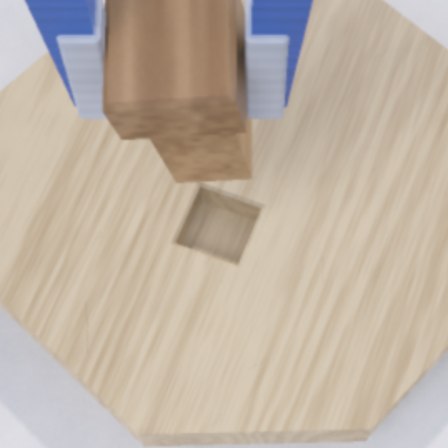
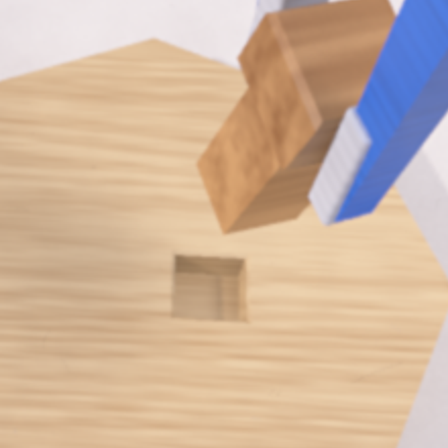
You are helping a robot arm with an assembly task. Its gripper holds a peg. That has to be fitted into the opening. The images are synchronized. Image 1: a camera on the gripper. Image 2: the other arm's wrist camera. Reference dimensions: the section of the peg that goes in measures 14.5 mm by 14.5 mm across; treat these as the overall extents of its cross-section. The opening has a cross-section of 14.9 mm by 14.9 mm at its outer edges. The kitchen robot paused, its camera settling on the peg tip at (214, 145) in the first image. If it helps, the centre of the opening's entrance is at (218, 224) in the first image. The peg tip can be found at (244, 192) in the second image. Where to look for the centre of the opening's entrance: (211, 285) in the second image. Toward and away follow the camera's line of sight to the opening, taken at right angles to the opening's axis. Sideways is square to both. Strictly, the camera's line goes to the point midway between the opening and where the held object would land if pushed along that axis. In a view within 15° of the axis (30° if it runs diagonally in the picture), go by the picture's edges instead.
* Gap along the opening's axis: 36.3 mm
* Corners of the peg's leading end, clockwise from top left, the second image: (198, 166), (265, 153), (291, 218), (223, 233)
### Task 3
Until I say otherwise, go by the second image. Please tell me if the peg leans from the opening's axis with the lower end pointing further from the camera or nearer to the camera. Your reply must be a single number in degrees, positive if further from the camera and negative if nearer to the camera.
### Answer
+1
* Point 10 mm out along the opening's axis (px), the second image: (219, 262)
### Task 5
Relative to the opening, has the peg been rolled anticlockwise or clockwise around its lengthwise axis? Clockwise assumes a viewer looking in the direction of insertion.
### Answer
Anticlockwise
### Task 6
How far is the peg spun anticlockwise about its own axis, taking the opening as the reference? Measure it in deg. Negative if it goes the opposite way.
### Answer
+21
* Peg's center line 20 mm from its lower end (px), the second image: (289, 137)
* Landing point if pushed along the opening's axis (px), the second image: (211, 285)
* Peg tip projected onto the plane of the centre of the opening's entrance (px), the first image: (218, 224)
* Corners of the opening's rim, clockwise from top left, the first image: (200, 185), (261, 206), (237, 264), (174, 241)
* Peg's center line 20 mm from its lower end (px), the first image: (196, 104)
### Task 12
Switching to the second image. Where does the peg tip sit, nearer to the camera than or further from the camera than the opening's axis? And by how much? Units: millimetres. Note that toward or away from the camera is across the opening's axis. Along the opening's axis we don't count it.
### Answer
0.0 mm
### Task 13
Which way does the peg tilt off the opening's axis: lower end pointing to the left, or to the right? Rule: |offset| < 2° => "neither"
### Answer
Left
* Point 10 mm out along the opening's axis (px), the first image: (217, 204)
